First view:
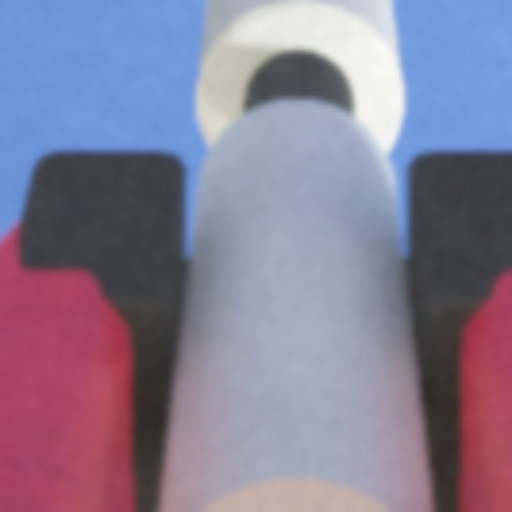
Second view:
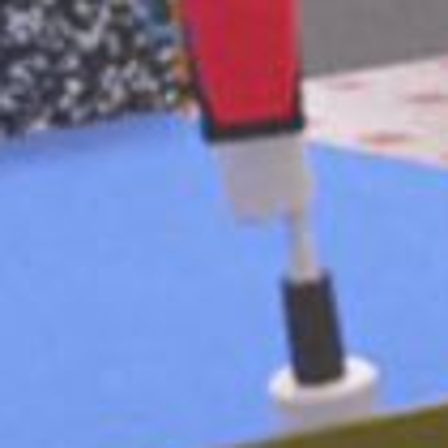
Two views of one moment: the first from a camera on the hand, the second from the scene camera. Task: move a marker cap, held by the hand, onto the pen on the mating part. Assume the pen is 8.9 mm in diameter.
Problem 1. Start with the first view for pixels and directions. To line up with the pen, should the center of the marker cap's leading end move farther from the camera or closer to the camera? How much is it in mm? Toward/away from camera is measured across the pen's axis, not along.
3 mm farther

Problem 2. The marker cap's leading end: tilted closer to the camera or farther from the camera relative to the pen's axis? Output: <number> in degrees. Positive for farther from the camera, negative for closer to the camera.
2

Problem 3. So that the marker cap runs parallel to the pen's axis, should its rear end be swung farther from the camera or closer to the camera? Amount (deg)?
2° farther
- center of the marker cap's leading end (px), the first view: (296, 194)
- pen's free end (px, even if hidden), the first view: (299, 237)
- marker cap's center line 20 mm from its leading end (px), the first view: (296, 310)
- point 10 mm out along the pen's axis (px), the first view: (300, 299)
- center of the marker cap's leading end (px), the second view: (271, 206)
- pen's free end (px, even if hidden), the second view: (294, 207)
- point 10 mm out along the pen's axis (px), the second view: (284, 143)
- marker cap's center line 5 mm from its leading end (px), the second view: (265, 174)
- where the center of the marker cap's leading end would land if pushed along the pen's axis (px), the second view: (272, 212)
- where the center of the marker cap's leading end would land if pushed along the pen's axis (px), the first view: (296, 190)

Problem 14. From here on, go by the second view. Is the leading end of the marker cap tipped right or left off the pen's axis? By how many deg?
2° right
